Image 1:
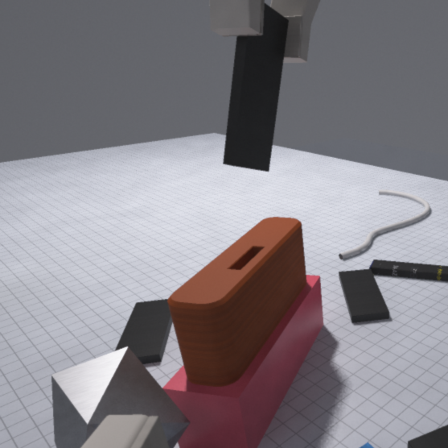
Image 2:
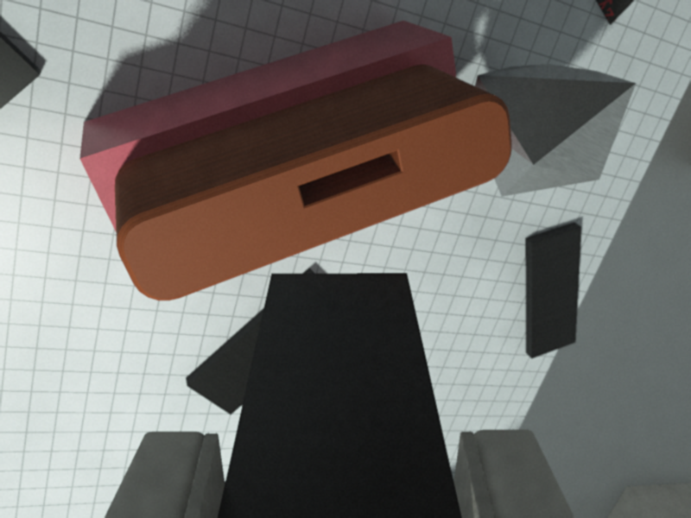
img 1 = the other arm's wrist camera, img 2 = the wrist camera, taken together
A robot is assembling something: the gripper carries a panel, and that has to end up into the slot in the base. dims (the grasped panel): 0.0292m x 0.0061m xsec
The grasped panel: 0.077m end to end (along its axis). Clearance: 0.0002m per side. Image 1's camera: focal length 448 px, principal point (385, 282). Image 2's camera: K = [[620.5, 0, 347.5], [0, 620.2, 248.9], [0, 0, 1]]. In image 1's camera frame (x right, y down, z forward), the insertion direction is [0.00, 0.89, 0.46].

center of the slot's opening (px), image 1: (247, 257)
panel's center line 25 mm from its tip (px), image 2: (339, 349)
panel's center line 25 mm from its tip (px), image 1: (253, 118)
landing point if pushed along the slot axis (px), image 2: (290, 208)
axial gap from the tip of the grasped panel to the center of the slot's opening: 42.4 mm
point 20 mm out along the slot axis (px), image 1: (241, 221)
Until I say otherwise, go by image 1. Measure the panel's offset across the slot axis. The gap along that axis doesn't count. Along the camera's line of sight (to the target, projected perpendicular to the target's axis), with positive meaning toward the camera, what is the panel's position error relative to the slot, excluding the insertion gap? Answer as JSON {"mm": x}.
{"mm": -17.6}
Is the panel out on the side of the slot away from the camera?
Yes
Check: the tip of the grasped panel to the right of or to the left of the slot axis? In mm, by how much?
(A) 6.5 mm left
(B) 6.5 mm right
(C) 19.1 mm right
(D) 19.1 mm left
B
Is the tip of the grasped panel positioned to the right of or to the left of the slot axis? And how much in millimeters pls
6.5 mm right
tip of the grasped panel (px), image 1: (247, 168)
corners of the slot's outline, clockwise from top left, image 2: (298, 186), (397, 150), (401, 171), (304, 206)
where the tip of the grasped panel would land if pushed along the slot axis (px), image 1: (257, 243)
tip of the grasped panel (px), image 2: (339, 285)
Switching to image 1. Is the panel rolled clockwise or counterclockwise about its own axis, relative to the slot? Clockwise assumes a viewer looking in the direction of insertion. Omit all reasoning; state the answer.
clockwise
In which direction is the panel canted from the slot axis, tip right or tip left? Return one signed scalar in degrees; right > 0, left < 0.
-14.7
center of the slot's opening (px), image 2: (351, 178)
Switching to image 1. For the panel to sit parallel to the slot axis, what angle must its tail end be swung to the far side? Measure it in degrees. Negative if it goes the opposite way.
-11.5
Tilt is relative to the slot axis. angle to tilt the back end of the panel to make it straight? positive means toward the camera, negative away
+11.5°
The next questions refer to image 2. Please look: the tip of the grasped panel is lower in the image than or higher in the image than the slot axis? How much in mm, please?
6.6 mm lower
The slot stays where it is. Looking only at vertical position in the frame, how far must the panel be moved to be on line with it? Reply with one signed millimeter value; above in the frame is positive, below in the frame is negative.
+6.6 mm
